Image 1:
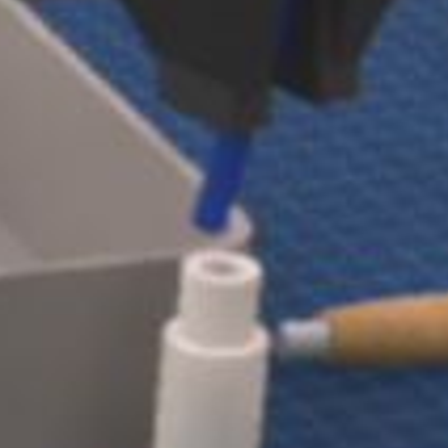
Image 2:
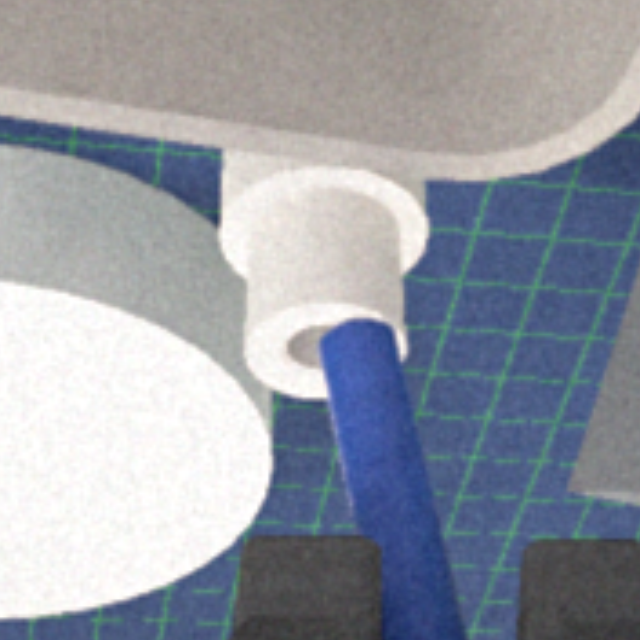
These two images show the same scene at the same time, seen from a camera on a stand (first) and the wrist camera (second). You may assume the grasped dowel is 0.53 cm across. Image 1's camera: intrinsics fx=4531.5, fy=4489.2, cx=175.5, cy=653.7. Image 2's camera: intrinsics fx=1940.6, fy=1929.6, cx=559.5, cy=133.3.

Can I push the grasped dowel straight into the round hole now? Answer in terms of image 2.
Not yet. Tilt the grasped dowel's rear end 9° left and 5° toward the camera, pivoting on its leading end. Shift the grasped dowel 2.0 mm left and 6.4 mm away from the camera. Then guide it straight in.
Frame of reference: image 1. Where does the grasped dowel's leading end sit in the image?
[207, 228]
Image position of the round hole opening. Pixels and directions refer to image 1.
[221, 266]
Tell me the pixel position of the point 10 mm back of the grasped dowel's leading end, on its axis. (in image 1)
[225, 165]
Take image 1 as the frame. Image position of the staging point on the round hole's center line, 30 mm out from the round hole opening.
[238, 72]
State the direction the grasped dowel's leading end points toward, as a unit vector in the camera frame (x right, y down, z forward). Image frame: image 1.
[-0.26, 0.86, 0.44]
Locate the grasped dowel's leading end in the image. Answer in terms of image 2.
[354, 331]
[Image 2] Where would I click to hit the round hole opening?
[325, 352]
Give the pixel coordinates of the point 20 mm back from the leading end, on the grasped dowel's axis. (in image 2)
[415, 606]
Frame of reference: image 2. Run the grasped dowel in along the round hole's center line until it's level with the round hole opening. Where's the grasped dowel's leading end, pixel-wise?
[353, 294]
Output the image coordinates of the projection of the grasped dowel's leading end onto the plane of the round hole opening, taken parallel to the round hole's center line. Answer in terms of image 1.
[205, 248]
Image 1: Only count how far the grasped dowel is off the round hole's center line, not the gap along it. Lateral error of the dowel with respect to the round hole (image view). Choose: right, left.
Left
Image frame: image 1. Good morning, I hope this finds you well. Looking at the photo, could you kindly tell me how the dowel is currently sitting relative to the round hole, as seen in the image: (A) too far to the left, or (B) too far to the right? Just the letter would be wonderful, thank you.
A
